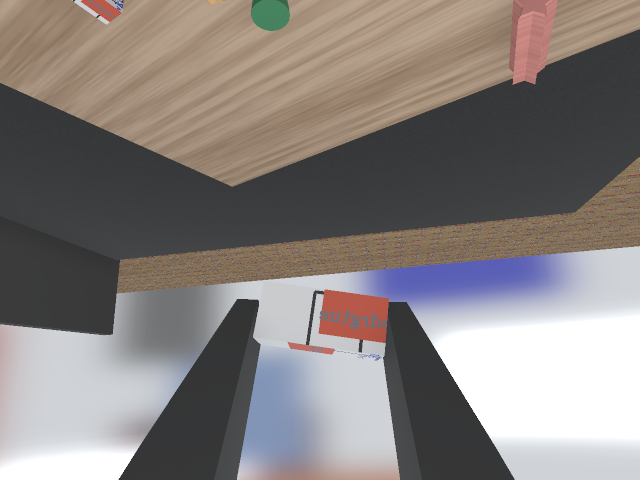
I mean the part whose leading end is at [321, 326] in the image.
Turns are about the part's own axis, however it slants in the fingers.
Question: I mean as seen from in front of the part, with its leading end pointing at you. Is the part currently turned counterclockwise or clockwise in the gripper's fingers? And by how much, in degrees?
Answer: counterclockwise, 7 degrees

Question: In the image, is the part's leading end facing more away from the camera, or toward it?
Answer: away
